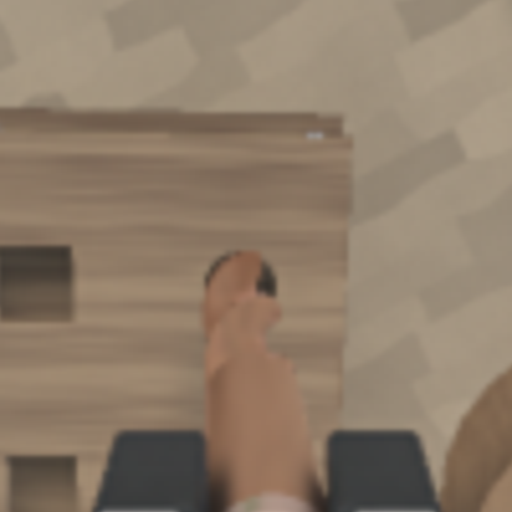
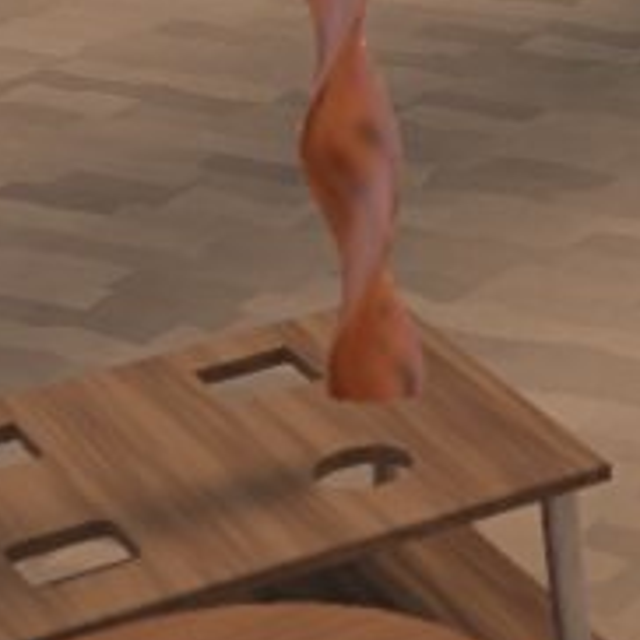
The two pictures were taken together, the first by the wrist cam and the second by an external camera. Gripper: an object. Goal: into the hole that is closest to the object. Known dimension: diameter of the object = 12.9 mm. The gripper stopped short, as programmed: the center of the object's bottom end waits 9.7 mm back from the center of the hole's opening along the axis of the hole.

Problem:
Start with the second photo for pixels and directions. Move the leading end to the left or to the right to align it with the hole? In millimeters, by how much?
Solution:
left, 3.0 mm
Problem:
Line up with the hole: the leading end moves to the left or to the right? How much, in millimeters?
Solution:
left, 3.0 mm
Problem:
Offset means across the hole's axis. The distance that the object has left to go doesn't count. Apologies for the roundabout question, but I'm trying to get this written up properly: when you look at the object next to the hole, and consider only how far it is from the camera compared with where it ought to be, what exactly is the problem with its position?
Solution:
It's too far from the camera
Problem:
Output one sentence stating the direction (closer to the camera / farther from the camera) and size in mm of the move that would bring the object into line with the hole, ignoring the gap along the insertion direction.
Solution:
Move it 1.4 mm closer to the camera.
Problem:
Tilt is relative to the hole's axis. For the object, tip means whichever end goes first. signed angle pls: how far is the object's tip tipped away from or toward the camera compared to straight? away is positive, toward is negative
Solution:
+3°
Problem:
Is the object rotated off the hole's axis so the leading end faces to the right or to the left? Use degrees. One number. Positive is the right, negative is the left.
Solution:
-1
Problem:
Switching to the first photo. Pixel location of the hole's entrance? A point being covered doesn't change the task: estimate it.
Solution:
[240, 288]
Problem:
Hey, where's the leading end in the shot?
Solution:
[238, 282]
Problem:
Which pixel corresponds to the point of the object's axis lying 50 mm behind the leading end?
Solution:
[248, 364]
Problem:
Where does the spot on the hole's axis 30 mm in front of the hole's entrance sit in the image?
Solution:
[237, 331]
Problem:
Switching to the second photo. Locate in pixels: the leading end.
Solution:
[377, 392]
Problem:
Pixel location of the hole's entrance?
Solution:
[362, 466]
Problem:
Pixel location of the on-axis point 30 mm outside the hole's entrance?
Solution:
[335, 254]
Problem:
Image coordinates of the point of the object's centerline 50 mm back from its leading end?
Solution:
[337, 34]
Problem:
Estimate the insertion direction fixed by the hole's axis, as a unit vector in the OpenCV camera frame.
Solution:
[0.06, 0.93, 0.35]
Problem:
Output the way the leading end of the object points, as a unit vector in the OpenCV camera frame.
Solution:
[0.04, 0.92, 0.39]
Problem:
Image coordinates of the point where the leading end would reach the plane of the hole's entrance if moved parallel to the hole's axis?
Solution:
[385, 459]
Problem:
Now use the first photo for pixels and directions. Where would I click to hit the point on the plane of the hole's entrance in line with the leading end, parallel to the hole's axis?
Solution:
[239, 269]
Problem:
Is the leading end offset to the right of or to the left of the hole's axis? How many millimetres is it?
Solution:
left, 0.2 mm
